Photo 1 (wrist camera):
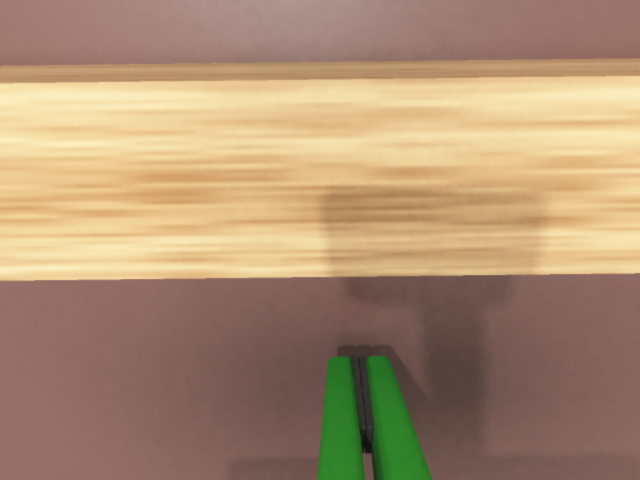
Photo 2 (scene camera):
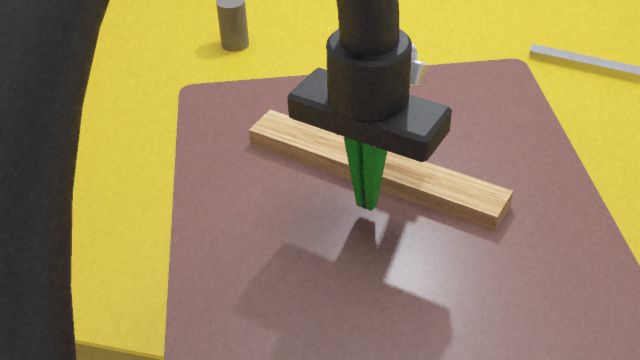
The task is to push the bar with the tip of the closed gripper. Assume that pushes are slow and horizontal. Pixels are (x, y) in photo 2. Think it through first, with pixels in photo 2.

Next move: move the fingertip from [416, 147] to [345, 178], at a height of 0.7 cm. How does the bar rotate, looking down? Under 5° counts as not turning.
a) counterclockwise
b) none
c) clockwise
Center of mass: [373, 166]
Looking along the push, its line passes 0.2 cm right of the center of mass.
That leaves almost no lever to turn it.
Answer: b
